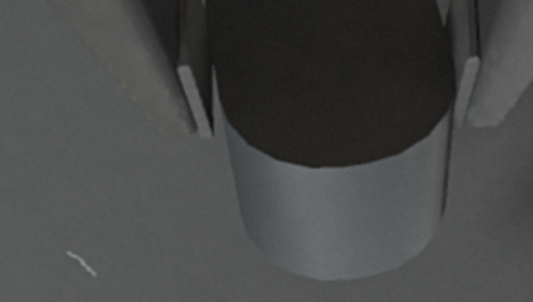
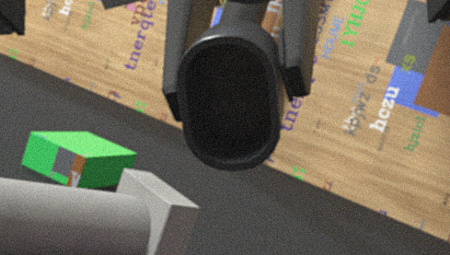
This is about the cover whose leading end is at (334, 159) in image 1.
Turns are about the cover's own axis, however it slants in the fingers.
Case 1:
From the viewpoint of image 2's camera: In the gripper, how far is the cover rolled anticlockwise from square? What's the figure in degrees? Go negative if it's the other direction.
-8
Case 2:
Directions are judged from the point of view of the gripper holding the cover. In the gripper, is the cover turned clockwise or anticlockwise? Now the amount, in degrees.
Anticlockwise, 8°
